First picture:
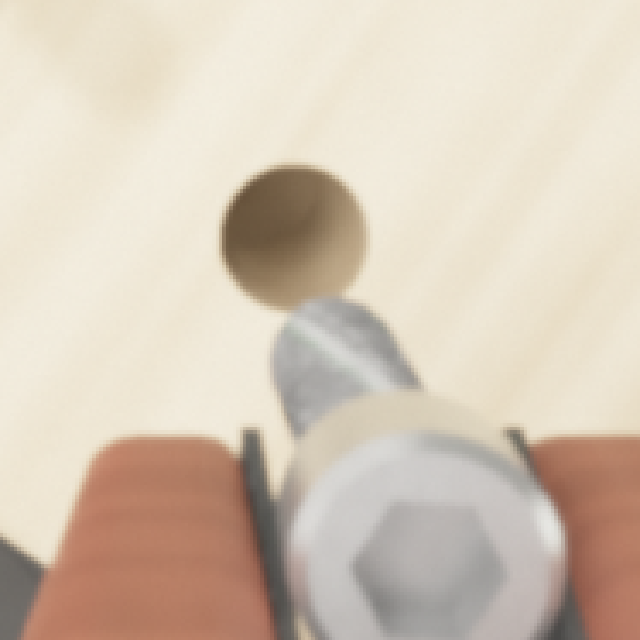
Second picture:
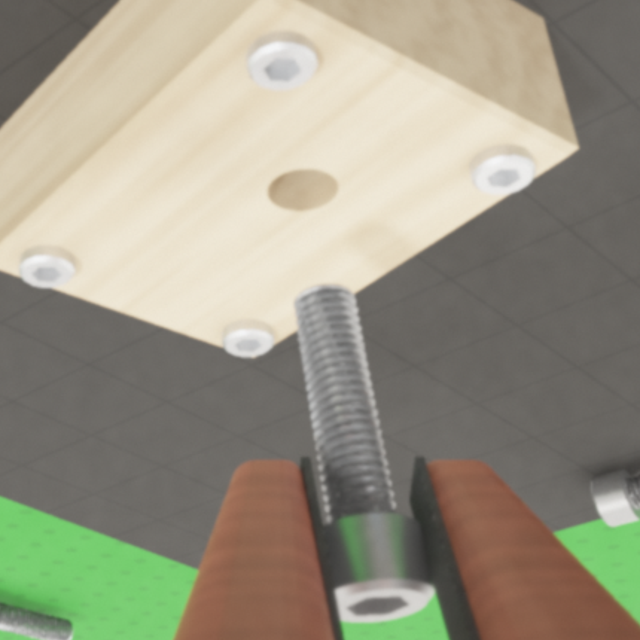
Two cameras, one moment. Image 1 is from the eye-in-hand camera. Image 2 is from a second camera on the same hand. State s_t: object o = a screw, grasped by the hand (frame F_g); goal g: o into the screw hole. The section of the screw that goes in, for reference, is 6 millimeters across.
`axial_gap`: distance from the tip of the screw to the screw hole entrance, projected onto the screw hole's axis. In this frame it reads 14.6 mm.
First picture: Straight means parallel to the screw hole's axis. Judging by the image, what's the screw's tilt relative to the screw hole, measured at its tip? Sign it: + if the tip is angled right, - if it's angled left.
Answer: 3°

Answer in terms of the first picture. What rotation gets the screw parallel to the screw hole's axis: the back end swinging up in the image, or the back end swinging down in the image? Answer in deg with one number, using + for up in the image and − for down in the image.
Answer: 0

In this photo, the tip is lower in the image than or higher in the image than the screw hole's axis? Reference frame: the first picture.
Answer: lower

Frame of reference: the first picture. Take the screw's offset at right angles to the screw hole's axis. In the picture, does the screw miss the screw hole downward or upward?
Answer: It misses downward in the picture.

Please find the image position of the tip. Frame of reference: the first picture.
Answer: (334, 360)

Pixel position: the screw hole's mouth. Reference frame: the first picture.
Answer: (294, 238)

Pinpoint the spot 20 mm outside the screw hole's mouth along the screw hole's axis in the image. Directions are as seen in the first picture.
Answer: (367, 332)

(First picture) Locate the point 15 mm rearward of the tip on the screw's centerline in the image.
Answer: (376, 455)

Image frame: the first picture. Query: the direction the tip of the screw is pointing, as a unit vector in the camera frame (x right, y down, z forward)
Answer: [0.06, -0.04, 1.00]

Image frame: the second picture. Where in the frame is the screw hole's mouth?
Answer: (302, 190)

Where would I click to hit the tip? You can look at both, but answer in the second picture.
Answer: (323, 298)

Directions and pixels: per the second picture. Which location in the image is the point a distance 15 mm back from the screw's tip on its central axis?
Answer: (349, 444)

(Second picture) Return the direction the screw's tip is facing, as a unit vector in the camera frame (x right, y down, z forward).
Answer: [-0.06, -0.80, 0.60]

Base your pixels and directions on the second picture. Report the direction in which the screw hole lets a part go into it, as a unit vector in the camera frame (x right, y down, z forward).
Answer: [0.00, -0.80, 0.60]

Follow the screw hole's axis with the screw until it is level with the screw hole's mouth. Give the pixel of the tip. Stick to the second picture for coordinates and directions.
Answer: (310, 176)

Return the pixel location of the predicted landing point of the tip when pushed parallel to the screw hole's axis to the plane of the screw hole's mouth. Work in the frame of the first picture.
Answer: (283, 288)
